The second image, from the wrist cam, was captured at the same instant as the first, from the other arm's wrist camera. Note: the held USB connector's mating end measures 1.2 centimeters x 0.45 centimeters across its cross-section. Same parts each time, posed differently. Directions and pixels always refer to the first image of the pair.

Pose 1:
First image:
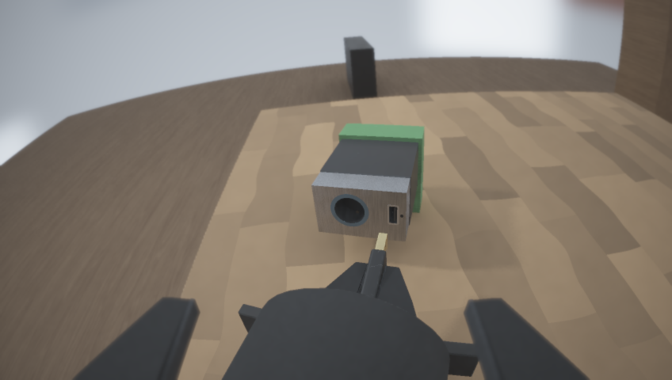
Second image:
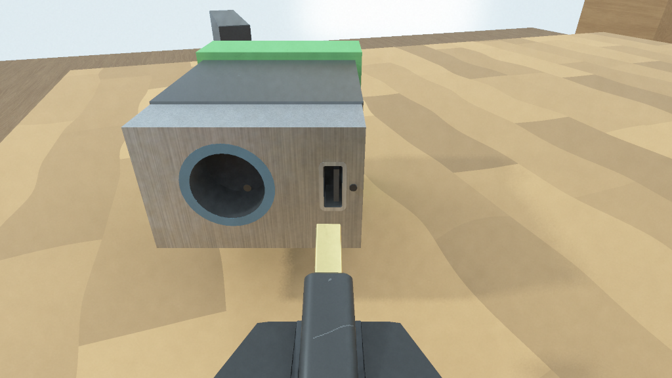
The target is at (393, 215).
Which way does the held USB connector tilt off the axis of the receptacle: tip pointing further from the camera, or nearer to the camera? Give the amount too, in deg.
10° nearer
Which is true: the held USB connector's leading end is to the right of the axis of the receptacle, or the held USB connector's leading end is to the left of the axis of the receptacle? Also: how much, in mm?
1.4 mm left
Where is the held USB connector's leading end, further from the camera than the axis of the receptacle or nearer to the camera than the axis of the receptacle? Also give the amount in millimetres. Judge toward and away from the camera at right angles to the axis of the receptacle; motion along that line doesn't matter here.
2.7 mm nearer
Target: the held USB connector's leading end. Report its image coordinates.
(383, 240)
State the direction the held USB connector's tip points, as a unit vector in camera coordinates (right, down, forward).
[0.26, -0.67, 0.69]

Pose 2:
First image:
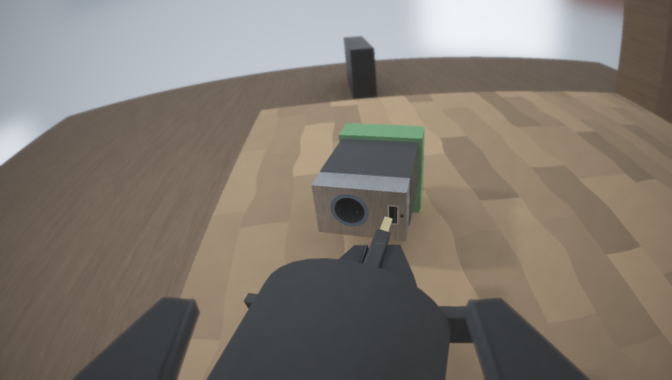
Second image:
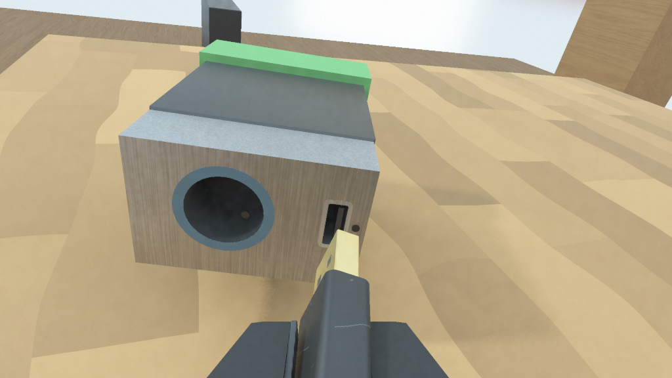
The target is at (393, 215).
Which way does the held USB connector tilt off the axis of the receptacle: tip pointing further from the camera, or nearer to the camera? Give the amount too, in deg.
3° nearer
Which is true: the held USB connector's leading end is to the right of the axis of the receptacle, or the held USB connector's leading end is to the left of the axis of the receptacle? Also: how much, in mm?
2.0 mm left
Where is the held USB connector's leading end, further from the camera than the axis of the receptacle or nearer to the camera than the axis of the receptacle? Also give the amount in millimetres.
6.2 mm nearer
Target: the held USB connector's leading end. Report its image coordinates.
(386, 225)
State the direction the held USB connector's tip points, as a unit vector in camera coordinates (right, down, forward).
[0.34, -0.56, 0.76]

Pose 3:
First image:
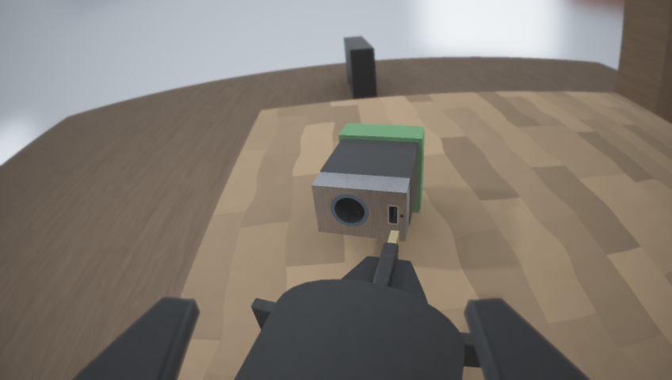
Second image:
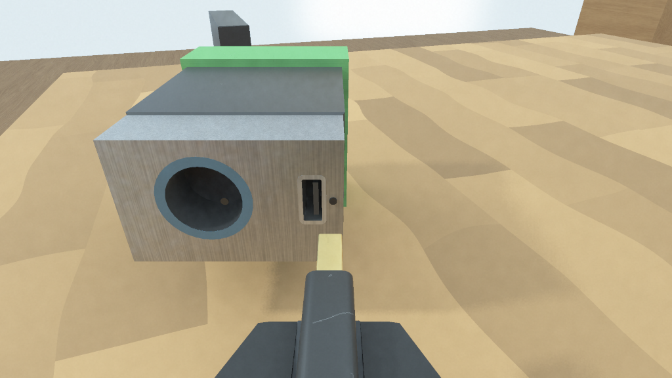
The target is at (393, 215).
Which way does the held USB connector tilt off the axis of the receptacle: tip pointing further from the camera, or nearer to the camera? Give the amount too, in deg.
2° further
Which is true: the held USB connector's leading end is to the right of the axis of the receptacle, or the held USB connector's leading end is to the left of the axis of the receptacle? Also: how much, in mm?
4.5 mm right
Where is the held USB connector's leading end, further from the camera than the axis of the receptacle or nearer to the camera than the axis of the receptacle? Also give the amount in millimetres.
2.0 mm nearer
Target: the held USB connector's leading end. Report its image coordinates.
(394, 239)
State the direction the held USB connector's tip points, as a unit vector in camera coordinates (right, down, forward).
[0.30, -0.51, 0.81]

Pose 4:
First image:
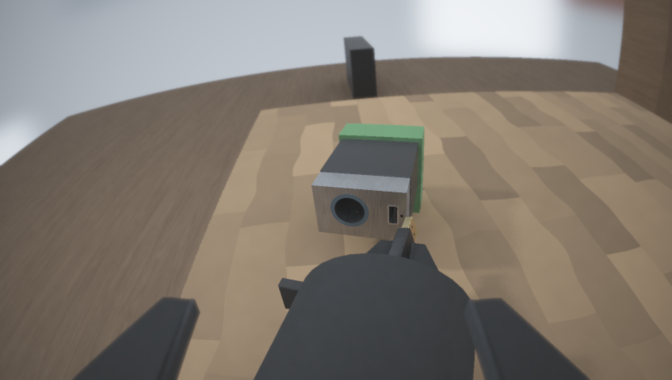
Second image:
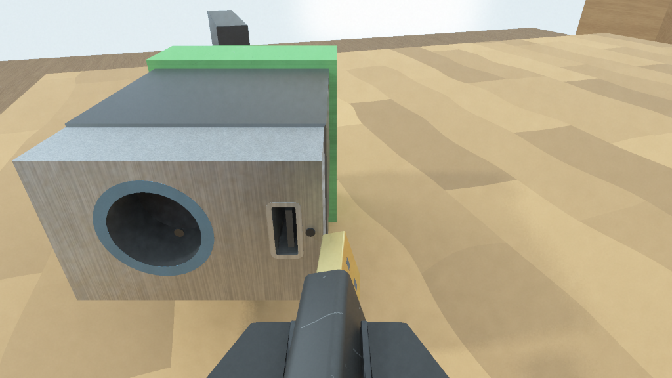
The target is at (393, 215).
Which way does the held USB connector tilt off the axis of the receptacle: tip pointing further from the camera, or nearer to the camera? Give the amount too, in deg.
1° nearer
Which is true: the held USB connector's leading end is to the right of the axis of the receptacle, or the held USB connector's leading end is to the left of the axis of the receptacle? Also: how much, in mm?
11.8 mm right
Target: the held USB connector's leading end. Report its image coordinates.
(411, 224)
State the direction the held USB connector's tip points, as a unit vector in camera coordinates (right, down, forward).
[0.37, -0.53, 0.76]

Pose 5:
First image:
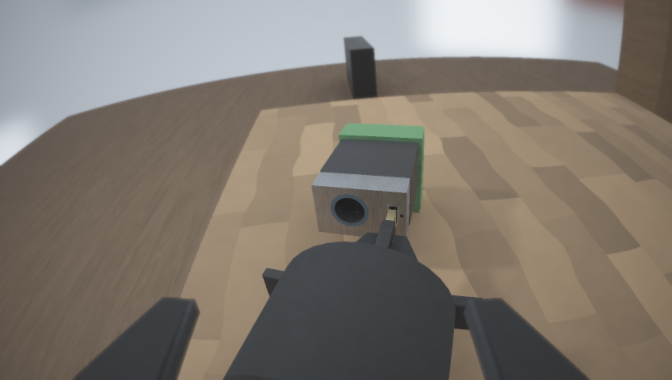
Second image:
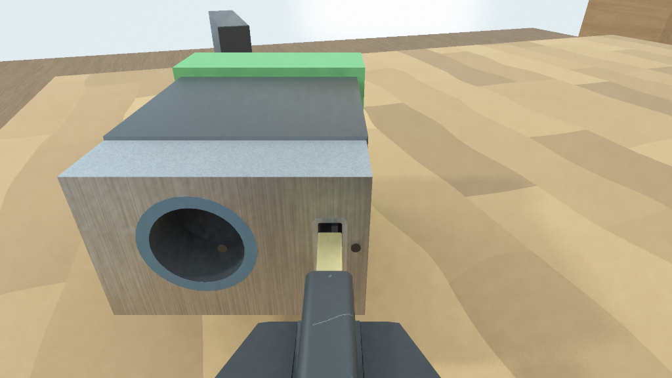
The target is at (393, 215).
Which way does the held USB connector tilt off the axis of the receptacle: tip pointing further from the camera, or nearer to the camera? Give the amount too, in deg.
0°
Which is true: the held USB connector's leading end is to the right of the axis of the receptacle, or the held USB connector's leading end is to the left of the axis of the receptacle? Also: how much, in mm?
0.0 mm
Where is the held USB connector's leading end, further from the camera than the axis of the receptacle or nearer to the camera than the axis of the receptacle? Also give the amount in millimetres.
0.0 mm
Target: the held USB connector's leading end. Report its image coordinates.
(392, 217)
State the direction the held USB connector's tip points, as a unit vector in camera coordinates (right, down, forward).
[0.29, -0.53, 0.80]

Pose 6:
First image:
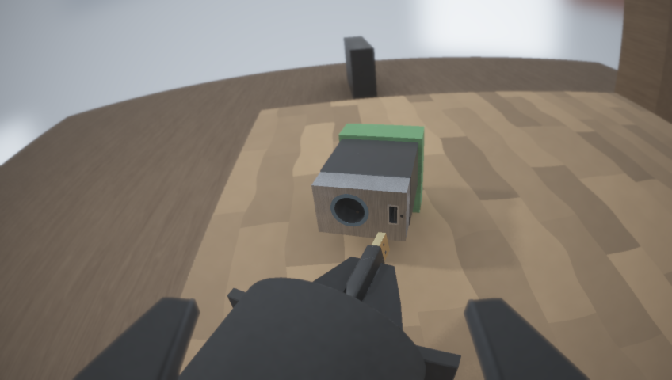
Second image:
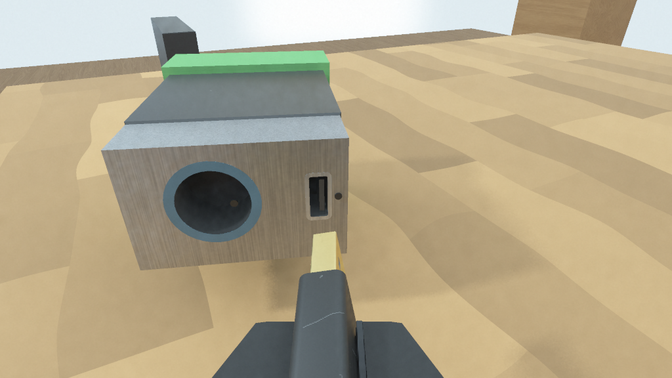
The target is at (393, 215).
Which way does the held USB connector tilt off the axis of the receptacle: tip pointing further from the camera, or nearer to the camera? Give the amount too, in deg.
2° nearer
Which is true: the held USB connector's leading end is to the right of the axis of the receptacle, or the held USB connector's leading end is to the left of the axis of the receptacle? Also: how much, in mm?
0.9 mm left
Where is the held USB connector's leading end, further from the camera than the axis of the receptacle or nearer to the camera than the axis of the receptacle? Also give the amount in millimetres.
3.2 mm nearer
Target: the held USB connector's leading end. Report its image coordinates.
(384, 241)
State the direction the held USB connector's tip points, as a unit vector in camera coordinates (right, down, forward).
[0.41, -0.52, 0.75]
